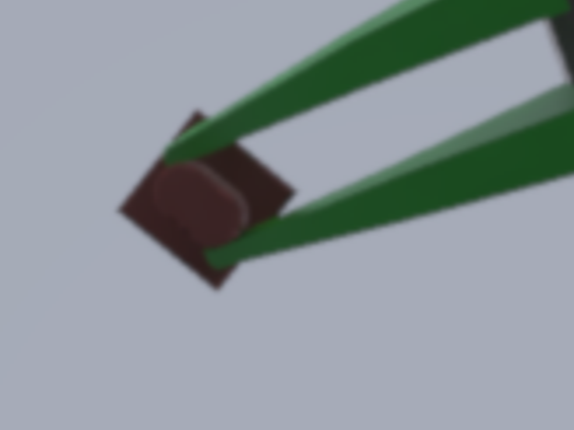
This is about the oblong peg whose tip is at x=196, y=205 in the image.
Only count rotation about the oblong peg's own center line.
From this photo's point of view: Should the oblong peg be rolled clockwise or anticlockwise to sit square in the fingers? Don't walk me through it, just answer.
clockwise
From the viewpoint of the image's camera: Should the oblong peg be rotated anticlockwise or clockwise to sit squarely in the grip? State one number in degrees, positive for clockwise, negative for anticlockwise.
28.9
